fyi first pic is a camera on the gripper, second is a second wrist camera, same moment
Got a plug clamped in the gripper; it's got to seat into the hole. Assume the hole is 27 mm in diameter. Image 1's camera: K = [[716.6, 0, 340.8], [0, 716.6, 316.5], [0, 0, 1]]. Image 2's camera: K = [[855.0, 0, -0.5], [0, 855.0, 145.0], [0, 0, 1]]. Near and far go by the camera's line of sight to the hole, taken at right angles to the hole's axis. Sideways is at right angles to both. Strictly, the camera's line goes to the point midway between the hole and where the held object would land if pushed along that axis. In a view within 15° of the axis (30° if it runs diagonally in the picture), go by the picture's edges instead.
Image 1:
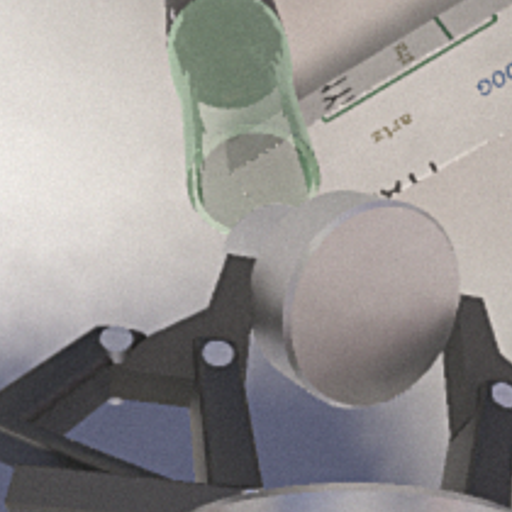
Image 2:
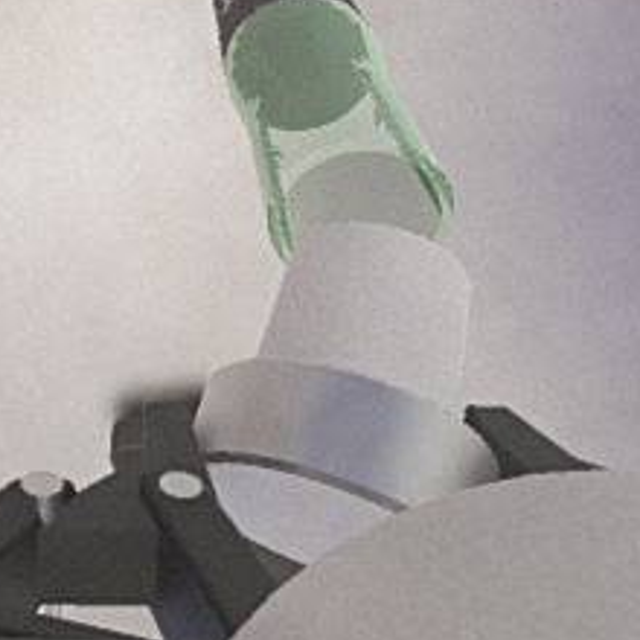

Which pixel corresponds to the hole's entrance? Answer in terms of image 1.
(254, 185)
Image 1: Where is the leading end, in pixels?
(274, 261)
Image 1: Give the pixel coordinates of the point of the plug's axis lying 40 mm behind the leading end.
(381, 309)
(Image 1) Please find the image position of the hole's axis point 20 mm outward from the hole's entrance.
(264, 235)
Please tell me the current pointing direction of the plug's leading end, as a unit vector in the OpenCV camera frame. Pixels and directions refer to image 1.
[-0.53, -0.27, 0.80]
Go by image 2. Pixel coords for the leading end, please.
(377, 271)
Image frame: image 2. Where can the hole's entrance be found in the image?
(359, 218)
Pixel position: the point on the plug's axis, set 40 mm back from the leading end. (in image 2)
(320, 531)
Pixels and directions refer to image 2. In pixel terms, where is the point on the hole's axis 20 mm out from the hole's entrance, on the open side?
(384, 285)
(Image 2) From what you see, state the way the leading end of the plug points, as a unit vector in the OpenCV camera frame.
[0.41, -0.75, 0.51]
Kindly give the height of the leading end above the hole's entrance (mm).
23.1 mm
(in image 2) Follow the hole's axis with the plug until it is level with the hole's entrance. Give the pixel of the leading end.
(348, 196)
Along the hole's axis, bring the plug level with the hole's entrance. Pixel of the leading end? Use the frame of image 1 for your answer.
(261, 202)
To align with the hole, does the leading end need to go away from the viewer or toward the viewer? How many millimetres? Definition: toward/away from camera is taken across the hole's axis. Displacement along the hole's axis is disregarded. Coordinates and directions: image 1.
Toward, 5.0 mm
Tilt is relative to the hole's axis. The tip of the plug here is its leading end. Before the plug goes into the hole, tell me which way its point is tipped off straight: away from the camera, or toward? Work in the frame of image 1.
Away
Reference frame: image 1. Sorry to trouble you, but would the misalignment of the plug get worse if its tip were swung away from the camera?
Yes
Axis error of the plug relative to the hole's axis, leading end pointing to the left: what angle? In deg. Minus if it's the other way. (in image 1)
+24
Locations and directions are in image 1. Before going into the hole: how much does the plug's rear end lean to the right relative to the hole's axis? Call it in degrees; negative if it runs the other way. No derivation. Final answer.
+24
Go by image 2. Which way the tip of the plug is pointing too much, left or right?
It points too much to the right.
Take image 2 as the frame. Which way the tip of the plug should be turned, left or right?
It should be turned to the left.
